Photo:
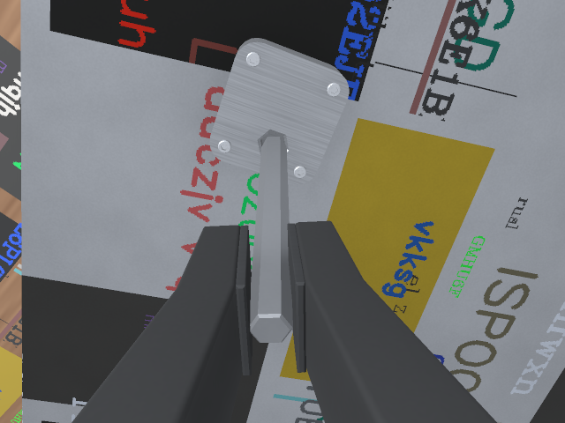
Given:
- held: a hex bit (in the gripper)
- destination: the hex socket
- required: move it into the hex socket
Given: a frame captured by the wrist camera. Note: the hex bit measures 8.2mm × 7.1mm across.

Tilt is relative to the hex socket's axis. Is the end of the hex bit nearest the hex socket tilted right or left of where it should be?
right

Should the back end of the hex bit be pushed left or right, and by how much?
Right, 2°

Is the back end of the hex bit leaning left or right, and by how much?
Left, 2°

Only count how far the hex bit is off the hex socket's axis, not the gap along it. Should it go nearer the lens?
No

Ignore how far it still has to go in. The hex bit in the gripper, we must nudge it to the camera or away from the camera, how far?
Away from the camera, 0.7 mm.

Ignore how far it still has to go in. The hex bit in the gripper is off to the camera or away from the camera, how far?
To the camera, 0.7 mm.

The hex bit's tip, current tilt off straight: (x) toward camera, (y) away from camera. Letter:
x

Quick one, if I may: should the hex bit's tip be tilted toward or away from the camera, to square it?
Away

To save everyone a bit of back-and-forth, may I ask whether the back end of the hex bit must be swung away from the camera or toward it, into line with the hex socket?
Toward

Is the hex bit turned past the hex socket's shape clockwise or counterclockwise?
counterclockwise

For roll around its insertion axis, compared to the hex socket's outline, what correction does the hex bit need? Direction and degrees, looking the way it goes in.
Clockwise 22°

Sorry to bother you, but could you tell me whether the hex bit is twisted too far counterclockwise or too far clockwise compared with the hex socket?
Counterclockwise
